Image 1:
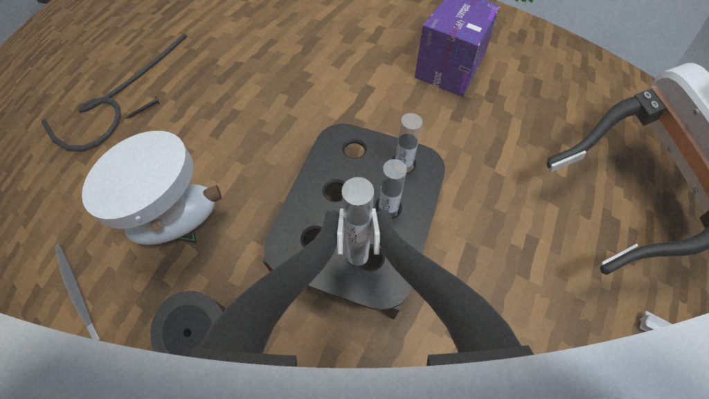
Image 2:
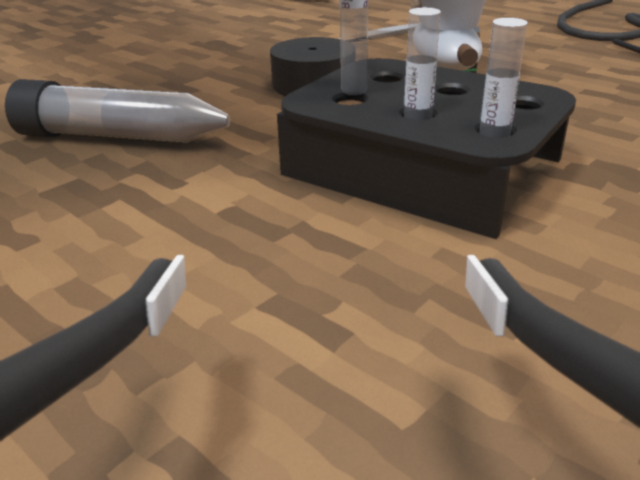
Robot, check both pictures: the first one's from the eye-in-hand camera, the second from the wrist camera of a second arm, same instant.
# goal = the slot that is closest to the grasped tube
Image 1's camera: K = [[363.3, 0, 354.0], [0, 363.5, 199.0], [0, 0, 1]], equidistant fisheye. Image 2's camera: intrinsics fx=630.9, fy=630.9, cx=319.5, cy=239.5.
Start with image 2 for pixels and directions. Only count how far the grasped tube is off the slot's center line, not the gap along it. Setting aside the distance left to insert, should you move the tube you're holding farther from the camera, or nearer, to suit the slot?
Nearer
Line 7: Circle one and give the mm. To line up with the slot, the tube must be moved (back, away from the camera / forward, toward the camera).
Forward, toward the camera, 5.4 mm
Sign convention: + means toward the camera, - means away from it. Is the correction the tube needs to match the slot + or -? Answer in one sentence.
The correction is +.
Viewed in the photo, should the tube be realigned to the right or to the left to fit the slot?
Left
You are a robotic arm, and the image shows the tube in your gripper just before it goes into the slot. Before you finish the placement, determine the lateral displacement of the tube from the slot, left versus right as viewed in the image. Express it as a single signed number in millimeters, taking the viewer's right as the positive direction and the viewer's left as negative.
+1.6 mm
